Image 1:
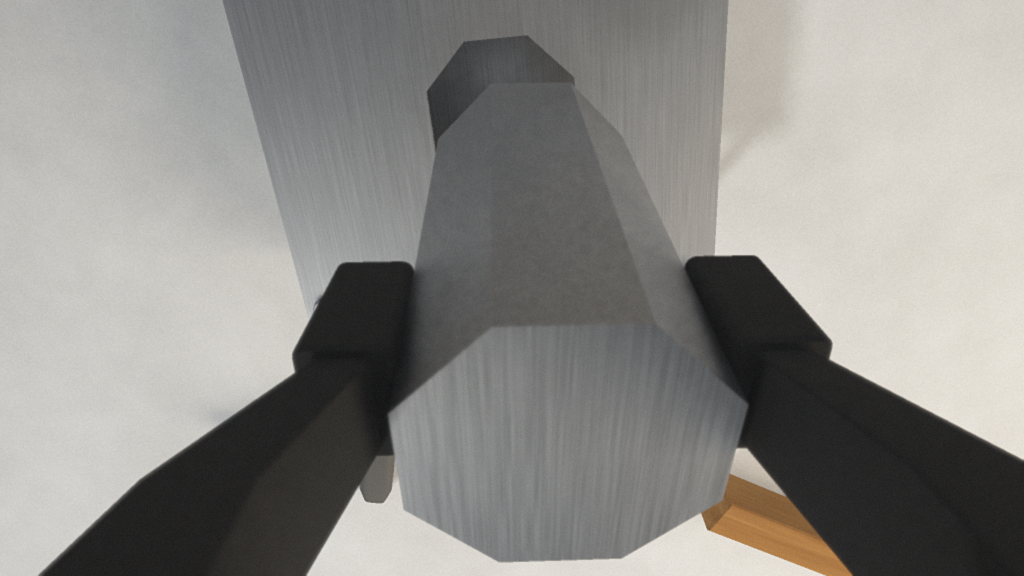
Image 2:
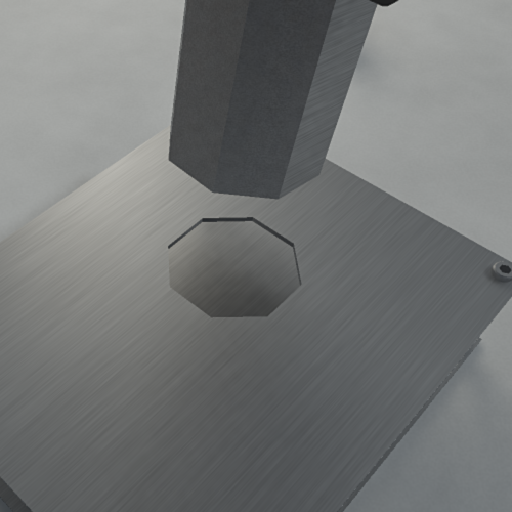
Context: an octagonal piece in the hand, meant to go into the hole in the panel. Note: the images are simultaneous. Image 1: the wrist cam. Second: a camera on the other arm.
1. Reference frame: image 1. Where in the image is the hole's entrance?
[503, 115]
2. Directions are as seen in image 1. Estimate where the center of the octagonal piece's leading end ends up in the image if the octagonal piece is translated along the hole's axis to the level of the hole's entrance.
[523, 130]
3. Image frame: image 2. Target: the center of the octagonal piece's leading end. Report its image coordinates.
[242, 148]
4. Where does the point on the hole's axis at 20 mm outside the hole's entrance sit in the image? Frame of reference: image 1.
[503, 135]
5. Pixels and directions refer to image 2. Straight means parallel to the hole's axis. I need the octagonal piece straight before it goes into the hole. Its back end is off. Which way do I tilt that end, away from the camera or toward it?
Toward the camera.
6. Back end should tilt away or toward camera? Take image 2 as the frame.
toward
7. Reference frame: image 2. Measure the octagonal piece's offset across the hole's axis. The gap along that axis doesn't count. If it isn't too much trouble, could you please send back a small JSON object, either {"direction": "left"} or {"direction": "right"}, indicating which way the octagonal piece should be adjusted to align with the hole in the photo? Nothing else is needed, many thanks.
{"direction": "right"}
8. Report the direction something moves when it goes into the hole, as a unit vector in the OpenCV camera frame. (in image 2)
[0.02, 0.59, 0.81]
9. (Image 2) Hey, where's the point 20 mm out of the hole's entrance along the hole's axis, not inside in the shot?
[240, 214]
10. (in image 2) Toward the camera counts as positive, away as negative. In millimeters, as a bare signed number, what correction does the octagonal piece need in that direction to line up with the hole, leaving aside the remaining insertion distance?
6
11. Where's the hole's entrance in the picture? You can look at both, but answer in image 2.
[233, 264]
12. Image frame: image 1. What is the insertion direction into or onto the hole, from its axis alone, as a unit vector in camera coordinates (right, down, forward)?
[-0.02, -0.45, 0.89]
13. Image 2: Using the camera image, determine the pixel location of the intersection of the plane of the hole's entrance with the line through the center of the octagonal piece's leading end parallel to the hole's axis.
[229, 247]
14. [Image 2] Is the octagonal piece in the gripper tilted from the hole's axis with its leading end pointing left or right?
left
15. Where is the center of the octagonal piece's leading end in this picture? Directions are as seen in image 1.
[529, 172]
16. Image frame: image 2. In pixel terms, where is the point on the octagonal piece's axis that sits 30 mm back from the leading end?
[269, 27]
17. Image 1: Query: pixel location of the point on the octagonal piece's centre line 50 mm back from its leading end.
[549, 324]
